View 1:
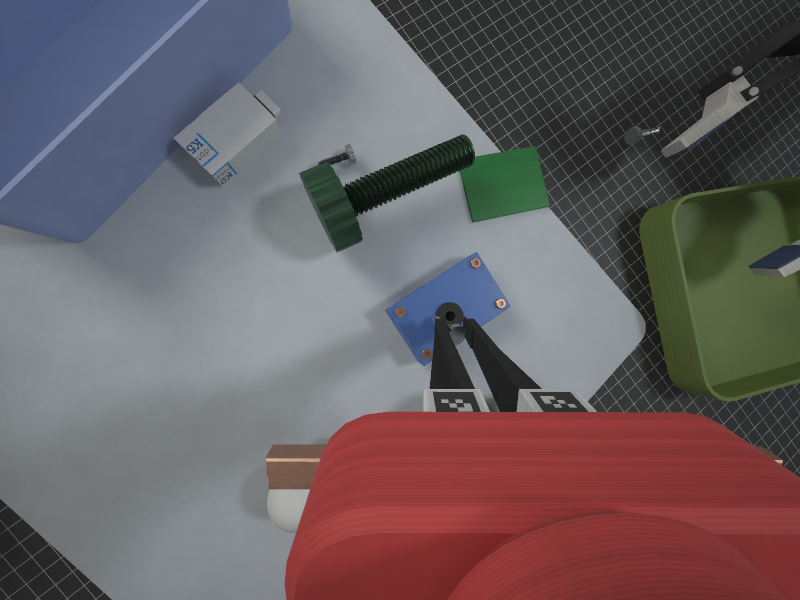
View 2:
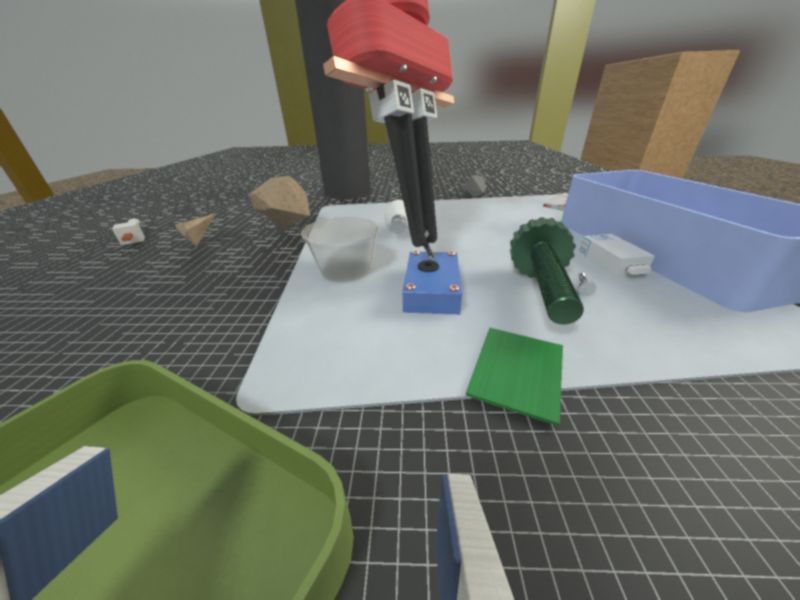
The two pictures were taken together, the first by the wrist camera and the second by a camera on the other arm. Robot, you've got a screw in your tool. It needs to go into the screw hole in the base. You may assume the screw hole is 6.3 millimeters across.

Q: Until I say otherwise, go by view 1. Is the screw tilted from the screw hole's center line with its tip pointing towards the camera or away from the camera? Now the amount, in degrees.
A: 17° towards
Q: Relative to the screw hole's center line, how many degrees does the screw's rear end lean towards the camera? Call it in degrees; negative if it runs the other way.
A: -17
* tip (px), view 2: (432, 258)
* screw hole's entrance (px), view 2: (428, 264)
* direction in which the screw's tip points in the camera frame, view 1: [-0.40, -0.33, 0.86]
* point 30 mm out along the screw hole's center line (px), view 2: (429, 227)
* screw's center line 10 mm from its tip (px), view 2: (427, 247)
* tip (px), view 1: (436, 319)
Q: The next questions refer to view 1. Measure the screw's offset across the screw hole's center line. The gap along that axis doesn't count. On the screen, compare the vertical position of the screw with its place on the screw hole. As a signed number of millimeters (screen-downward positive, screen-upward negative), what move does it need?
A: -2 mm
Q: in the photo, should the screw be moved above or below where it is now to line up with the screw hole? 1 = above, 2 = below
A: 1
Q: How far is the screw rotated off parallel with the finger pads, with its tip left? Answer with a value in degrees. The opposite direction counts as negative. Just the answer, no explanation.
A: 24
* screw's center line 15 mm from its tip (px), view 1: (449, 329)
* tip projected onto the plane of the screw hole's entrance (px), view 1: (435, 319)
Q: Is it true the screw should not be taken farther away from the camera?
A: No
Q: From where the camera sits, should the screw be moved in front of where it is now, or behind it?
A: behind
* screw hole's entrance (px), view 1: (450, 316)
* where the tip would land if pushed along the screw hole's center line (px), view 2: (432, 259)
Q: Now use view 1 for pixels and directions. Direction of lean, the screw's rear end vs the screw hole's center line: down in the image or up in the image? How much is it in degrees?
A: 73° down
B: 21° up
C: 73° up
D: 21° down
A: D
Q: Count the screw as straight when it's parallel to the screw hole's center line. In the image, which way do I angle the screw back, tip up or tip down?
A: Tip down
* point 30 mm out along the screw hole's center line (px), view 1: (467, 316)
